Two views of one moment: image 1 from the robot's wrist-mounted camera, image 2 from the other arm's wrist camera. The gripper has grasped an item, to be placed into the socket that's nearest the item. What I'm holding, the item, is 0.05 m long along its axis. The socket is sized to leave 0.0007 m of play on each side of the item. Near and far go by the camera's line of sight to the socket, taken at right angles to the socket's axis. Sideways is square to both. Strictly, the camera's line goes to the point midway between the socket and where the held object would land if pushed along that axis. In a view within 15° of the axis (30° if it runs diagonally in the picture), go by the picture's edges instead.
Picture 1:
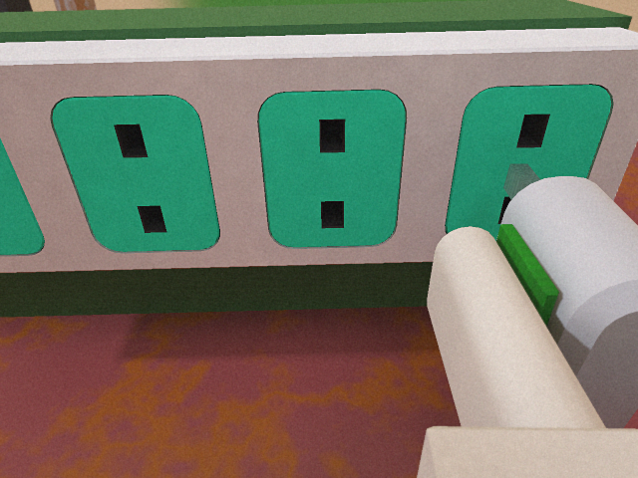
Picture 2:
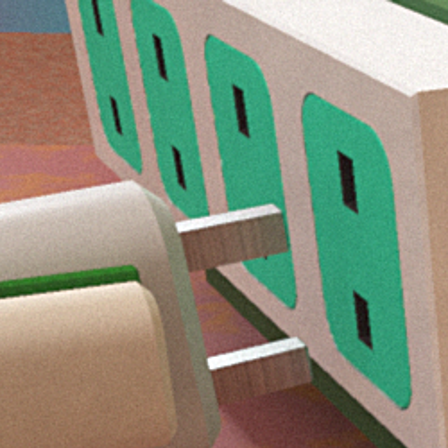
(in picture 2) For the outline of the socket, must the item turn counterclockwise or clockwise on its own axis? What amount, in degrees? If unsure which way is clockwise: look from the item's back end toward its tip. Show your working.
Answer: Across its tip, its midline runs from (280, 207) to (310, 376)
Matched to the socket, that would run from (279, 206) to (310, 376)
So it's rolled about 1° clockwise
Final answer: Counterclockwise, 1°
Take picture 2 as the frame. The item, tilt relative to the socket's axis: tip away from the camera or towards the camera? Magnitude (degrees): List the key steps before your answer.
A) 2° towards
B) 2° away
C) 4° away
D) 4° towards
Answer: Tip at (295, 294)
10 mm back along its center line: (232, 309)
If it were straight, that would be at (231, 306)
The difference has a component of 0.5 px away from the camera
At about 1.67 px/mm, that's 0.5 / 1.67 = 0.3 mm
Its back end leans asin(0.3 / 10) = 2° that way, so its tip points towards the camera
Final answer: A
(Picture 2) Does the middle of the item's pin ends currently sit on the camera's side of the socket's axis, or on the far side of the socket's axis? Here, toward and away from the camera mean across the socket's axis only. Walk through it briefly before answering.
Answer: Picture 2: tip at (295, 294), socket at (355, 253)
Picture 1: tip at (503, 214), socket at (522, 172)
Let g be the gap along the axis, d the offset away from picture 2's camera, and s the offset downward in picture 2
s ≈ 4.5 mm
In picture 2 it looks 10.4 mm out along the axis: 0.95 g + 0.33 d = 10.4
In picture 1 it looks -9.5 mm across the axis (right is positive): -0.91 d - 0.42 s = -9.5
Solving: g = 8.0 mm, d = 8.4 mm
Final answer: Far side
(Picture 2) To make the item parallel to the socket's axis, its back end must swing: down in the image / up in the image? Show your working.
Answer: Tip at (295, 294)
10 mm back along its center line: (232, 309)
If it were straight, that would be at (231, 306)
The difference has a component of 2.4 px down in the image
At about 6.72 px/mm, that's 2.4 / 6.72 = 0.4 mm
Its back end leans asin(0.4 / 10) = 2° that way, so its tip points up in the image
Final answer: Up
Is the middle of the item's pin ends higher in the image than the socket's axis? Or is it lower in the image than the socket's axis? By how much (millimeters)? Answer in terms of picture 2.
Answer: Lower, 4.5 mm
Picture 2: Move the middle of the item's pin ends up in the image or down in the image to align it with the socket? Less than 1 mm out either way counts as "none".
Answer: Up
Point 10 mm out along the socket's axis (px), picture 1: (538, 191)
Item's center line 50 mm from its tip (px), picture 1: (608, 389)
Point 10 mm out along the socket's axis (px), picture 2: (292, 264)
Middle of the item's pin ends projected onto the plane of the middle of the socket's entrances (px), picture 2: (345, 285)
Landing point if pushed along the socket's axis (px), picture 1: (492, 198)
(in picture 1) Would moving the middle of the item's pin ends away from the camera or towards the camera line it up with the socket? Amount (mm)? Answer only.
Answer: Towards, 1.2 mm
